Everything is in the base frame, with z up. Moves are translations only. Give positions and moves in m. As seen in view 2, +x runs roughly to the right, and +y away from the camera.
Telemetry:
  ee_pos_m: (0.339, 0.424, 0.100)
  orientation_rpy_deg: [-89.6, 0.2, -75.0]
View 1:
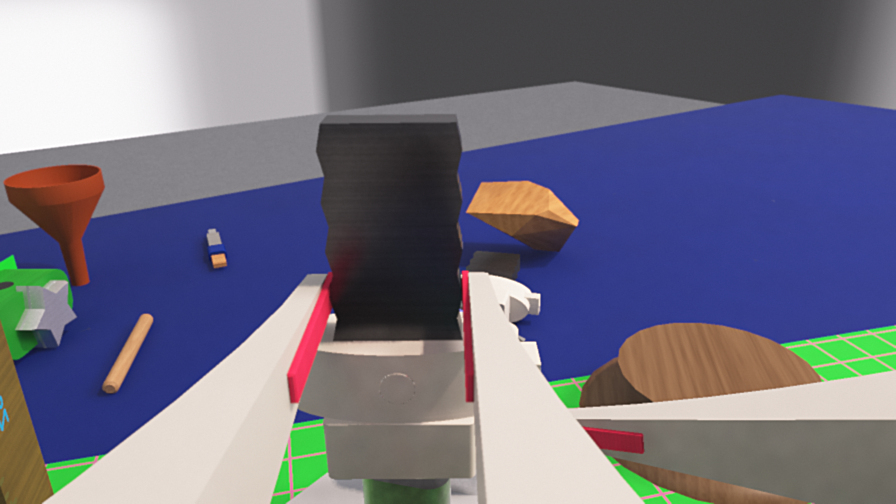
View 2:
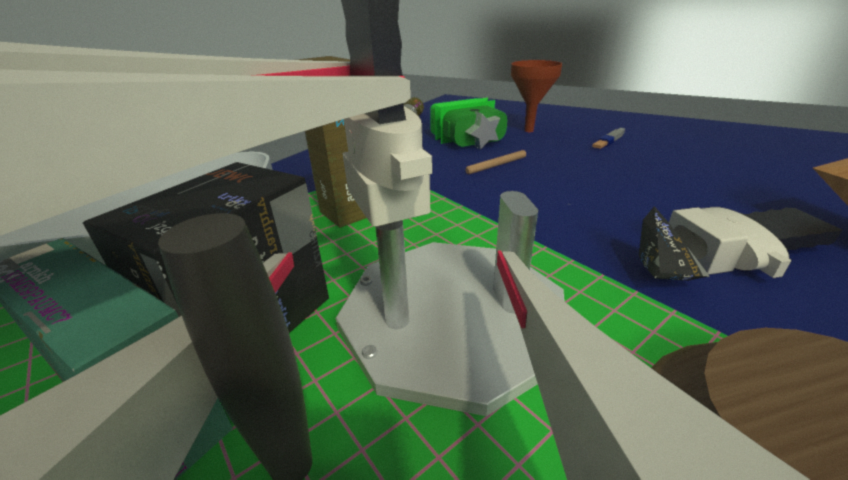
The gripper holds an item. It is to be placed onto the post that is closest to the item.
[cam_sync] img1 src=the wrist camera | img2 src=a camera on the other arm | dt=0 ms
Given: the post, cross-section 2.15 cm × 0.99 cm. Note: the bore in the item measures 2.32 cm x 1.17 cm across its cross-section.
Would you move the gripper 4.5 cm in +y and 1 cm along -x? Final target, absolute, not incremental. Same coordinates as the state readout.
(0.329, 0.469, 0.100)
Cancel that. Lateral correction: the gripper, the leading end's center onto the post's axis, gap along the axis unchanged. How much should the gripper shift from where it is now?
(0.000, 0.000, 0.000)
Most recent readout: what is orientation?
[-89.6, 0.2, -75.0]
